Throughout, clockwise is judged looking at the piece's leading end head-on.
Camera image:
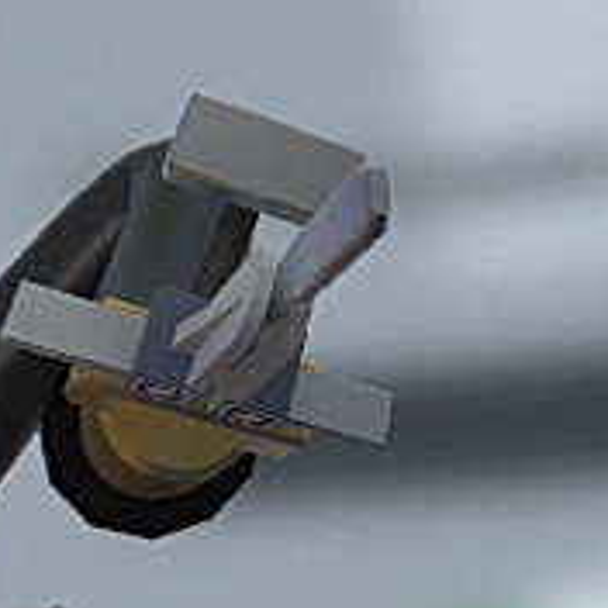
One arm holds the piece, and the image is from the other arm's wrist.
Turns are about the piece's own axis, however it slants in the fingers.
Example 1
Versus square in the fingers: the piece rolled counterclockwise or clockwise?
counterclockwise
